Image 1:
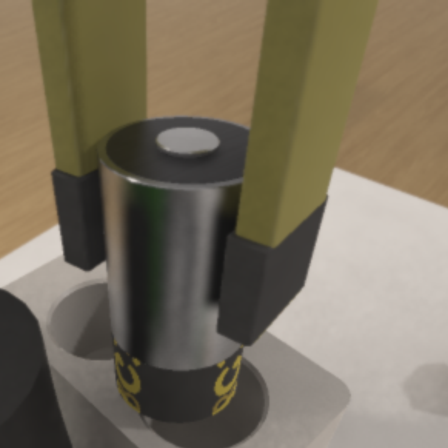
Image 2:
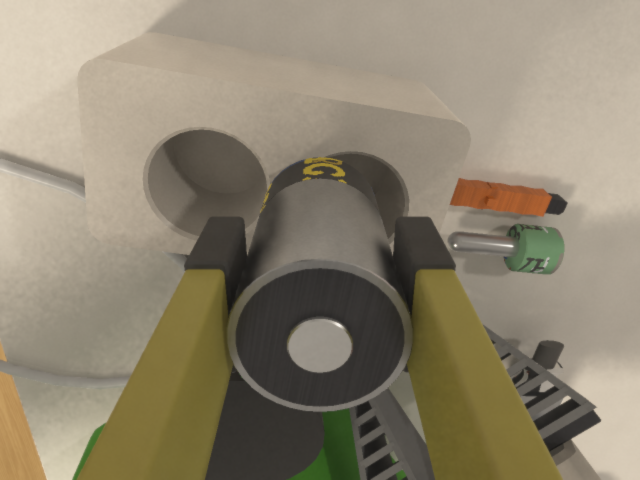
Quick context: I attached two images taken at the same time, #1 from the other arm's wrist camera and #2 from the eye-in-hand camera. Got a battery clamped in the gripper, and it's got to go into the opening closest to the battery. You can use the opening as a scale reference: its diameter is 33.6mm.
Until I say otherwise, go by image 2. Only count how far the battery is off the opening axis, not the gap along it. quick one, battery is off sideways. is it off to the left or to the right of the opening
to the left
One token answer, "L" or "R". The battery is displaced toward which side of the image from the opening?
L
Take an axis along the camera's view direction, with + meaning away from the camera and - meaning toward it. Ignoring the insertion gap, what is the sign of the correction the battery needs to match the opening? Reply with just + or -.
+
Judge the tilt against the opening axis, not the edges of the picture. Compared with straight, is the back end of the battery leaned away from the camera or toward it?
Toward the camera
